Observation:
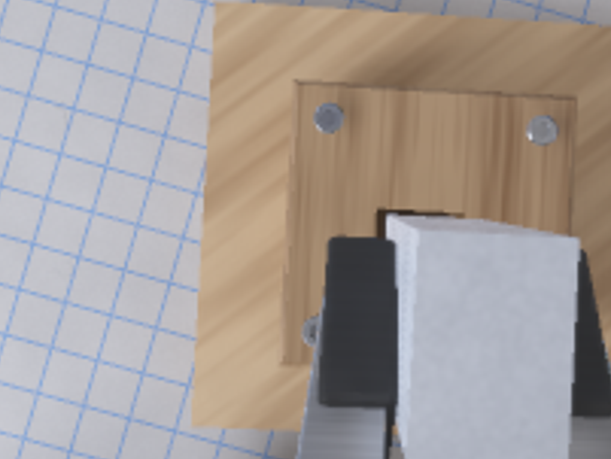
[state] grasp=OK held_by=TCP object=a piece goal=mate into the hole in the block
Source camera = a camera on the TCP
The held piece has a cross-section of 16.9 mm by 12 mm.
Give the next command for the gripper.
It's lined up and straight, so slide it straight in.
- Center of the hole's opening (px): (417, 272)
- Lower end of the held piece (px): (431, 285)
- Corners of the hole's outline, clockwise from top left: (376, 208), (464, 213), (458, 335), (369, 331)
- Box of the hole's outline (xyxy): [369, 208, 464, 335]
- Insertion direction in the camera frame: [-0.05, 0.02, 1.00]
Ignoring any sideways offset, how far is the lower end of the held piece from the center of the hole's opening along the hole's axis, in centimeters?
Can't tell exactly when looking along the axis: roughly 1.50 to 3.00 cm. A look from the side would settle it.
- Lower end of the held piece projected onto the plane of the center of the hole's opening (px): (417, 270)
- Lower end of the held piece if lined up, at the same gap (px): (431, 287)
